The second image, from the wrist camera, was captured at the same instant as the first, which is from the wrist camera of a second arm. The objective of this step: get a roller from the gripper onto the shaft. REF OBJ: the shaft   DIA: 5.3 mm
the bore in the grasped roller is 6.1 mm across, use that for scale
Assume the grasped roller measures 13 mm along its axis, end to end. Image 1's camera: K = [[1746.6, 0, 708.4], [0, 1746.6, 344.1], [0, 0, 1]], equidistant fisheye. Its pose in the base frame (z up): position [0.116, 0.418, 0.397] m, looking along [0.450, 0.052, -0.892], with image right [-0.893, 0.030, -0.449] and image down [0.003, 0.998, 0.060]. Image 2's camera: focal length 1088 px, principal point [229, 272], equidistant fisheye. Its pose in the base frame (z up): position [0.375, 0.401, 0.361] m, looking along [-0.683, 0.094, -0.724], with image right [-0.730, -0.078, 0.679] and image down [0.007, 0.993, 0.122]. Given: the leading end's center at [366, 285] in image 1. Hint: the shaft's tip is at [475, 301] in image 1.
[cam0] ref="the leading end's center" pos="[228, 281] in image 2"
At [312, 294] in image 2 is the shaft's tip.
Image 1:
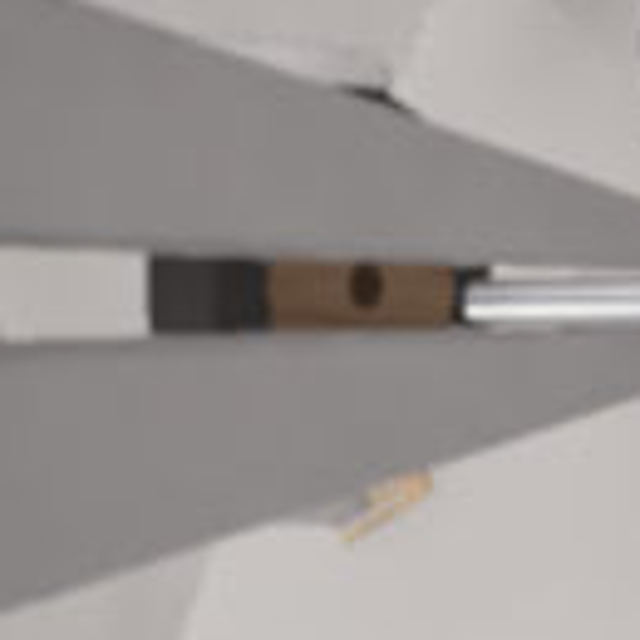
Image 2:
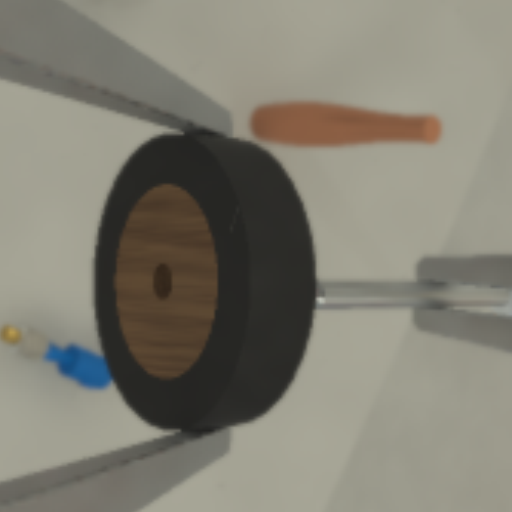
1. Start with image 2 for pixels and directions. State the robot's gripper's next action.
Move the roller 2.2 mm down in the image. Then slide it straight on.

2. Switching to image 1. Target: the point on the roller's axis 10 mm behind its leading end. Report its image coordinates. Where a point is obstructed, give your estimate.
[312, 286]

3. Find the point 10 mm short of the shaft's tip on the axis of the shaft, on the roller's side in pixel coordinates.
[414, 302]

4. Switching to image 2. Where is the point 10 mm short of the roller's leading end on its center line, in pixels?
[178, 281]

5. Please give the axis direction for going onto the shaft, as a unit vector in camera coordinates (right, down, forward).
[0.82, 0.01, 0.58]

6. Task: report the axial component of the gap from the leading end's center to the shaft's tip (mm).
18.5 mm

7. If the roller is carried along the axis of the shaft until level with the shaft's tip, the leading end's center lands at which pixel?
[312, 282]

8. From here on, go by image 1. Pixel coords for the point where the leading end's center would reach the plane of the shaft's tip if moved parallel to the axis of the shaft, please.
[476, 282]
